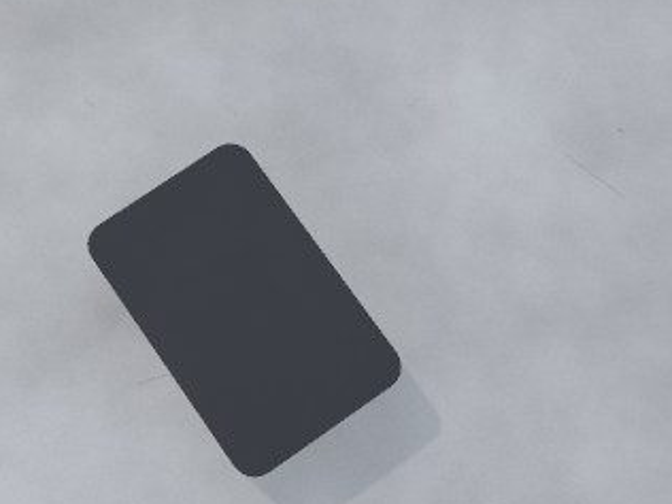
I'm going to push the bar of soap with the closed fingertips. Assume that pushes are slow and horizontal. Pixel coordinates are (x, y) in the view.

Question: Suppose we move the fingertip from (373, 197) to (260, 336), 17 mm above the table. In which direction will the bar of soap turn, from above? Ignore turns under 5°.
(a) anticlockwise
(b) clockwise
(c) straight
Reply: b
